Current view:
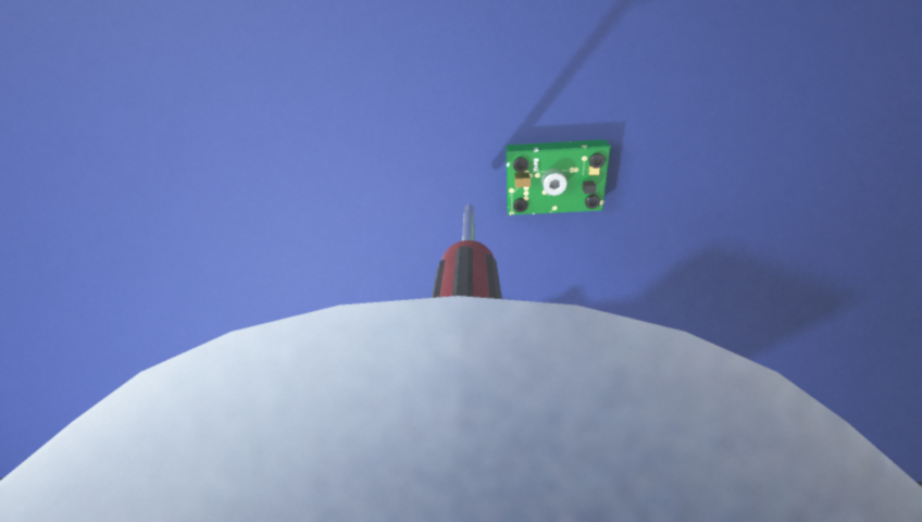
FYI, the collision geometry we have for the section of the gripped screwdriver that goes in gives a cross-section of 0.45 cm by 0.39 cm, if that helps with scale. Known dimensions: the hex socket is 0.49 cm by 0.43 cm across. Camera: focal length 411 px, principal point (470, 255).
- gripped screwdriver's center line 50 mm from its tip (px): (468, 248)
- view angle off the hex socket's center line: 26°
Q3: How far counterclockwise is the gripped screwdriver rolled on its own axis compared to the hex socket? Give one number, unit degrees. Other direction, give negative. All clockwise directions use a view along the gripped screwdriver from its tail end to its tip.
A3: -3
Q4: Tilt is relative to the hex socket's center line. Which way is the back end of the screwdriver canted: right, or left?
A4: It's canted right.
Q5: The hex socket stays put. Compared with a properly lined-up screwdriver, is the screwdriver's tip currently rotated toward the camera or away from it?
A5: The tip is rotated 11° away from the camera.
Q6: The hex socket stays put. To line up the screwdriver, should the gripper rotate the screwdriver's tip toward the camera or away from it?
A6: Rotate the tip 11° toward the camera.
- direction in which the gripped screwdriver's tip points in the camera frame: [0.00, -0.37, 0.93]
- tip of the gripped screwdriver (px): (469, 208)
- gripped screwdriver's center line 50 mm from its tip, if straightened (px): (466, 276)
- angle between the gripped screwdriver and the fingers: 0°
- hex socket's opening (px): (555, 185)
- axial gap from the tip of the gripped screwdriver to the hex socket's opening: 1 mm
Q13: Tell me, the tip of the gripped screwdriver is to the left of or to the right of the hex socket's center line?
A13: left
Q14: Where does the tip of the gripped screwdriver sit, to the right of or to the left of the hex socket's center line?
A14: left
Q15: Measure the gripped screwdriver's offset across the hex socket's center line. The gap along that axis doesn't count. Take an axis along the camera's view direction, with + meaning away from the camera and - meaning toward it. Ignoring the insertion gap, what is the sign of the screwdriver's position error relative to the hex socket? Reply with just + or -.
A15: +
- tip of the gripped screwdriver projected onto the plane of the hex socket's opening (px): (469, 208)
